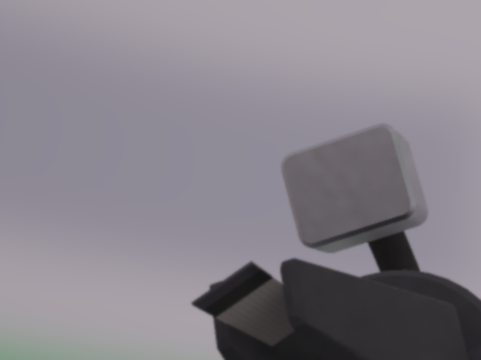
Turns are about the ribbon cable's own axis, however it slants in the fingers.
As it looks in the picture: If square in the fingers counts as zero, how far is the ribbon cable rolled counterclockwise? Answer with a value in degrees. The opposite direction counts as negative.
19
